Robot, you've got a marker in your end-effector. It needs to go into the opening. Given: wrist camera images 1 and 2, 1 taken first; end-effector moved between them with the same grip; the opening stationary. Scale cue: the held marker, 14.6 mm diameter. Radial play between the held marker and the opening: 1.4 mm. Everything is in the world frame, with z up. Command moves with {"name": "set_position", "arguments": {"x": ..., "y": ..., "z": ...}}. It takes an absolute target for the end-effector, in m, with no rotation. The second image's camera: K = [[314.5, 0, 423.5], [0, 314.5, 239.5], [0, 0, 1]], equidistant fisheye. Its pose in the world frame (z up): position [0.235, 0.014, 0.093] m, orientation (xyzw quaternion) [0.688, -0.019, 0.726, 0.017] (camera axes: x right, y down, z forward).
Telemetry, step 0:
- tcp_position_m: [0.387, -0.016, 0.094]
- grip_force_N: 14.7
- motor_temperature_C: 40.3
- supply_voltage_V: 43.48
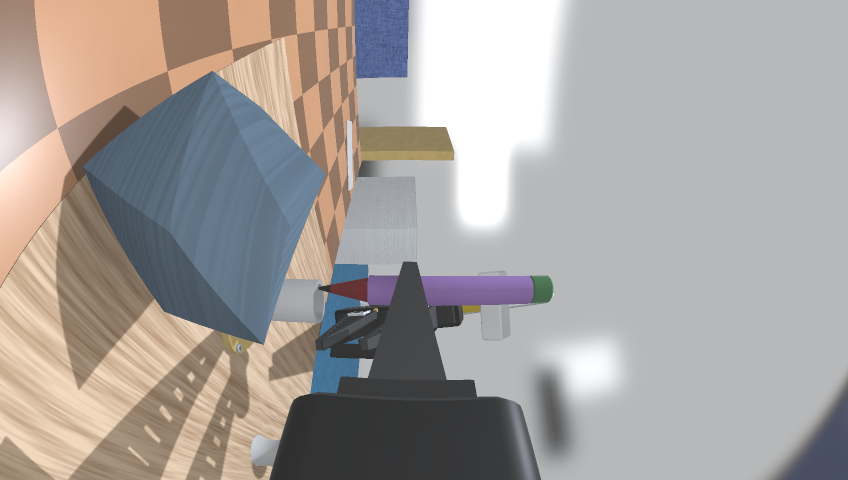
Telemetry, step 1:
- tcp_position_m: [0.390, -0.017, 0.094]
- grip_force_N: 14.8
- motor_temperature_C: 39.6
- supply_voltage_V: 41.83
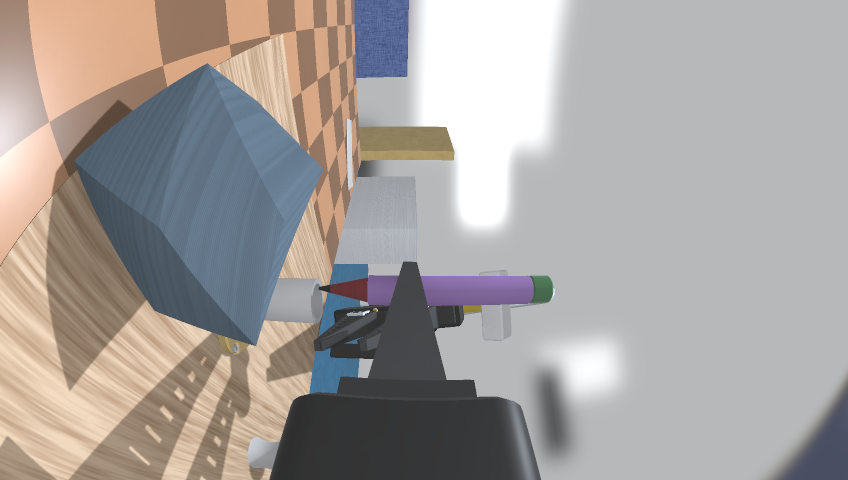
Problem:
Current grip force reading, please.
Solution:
14.8 N
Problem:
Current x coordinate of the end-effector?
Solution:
0.390
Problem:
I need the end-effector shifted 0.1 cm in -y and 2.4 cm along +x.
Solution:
{"name": "set_position", "arguments": {"x": 0.414, "y": -0.018, "z": 0.094}}
